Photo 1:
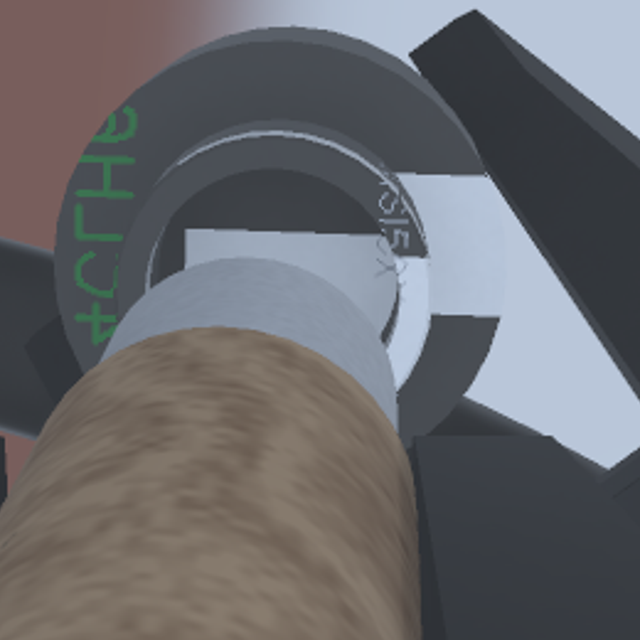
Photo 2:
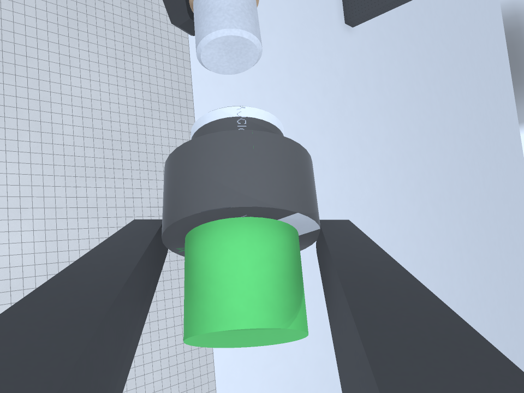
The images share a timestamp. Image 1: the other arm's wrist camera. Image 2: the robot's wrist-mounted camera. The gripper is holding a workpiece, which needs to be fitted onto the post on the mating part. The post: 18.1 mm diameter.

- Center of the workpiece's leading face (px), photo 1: (272, 295)
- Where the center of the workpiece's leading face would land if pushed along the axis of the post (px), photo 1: (248, 397)
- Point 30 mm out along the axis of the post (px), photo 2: (239, 153)
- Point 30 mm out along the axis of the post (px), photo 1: (276, 275)
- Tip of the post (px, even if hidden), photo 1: (248, 397)
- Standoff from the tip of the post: 24.4 mm
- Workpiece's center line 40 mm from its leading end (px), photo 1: (294, 211)
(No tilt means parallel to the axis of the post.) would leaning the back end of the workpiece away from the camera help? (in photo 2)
yes
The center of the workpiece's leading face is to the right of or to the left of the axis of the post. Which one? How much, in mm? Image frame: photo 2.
0.0 mm
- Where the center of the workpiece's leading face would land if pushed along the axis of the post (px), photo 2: (229, 56)
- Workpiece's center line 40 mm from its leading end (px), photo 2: (244, 291)
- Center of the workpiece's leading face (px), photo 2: (237, 133)
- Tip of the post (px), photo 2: (229, 56)
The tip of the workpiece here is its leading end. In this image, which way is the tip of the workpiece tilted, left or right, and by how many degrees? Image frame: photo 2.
Right, 3 degrees
